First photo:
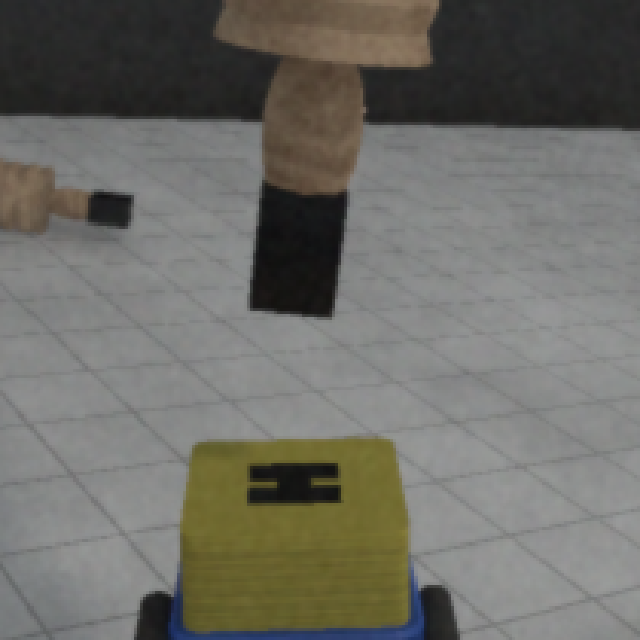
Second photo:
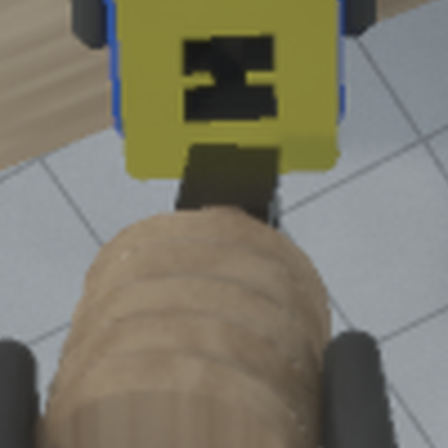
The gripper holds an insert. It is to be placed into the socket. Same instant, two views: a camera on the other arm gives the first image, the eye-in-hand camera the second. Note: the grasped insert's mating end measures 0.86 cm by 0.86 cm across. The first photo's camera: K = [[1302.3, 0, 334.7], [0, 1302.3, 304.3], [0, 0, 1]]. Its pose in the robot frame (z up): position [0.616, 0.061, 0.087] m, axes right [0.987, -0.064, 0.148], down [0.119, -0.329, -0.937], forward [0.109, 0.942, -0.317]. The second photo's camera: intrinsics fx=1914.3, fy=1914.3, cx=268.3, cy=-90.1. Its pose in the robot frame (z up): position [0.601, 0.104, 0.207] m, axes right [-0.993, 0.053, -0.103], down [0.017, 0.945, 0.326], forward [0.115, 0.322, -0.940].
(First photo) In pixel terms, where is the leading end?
[291, 302]
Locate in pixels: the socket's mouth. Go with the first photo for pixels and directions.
[294, 483]
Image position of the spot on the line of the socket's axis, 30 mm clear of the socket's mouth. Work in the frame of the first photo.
[289, 207]
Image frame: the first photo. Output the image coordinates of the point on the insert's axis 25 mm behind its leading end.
[321, 58]
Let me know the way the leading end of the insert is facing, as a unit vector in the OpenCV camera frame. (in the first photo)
[-0.13, 0.94, 0.30]
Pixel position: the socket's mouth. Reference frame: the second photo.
[229, 79]
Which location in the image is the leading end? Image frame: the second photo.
[236, 182]
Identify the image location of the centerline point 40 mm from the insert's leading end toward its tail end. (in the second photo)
[185, 432]
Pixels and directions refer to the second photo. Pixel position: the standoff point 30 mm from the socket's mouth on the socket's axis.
[240, 220]
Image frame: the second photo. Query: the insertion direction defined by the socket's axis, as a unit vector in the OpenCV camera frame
[-0.05, -0.34, 0.94]
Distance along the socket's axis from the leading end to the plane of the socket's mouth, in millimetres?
19.6 mm
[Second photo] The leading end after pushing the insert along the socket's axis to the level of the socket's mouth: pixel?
[229, 94]
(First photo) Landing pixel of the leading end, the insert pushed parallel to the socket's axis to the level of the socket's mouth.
[294, 475]
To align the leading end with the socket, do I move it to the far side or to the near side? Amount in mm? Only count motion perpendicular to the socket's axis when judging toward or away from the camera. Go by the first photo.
Near side, 1.8 mm
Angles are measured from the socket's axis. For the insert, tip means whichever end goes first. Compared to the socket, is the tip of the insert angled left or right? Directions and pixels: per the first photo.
Left.
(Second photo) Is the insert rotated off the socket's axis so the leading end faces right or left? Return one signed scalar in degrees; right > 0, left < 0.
8
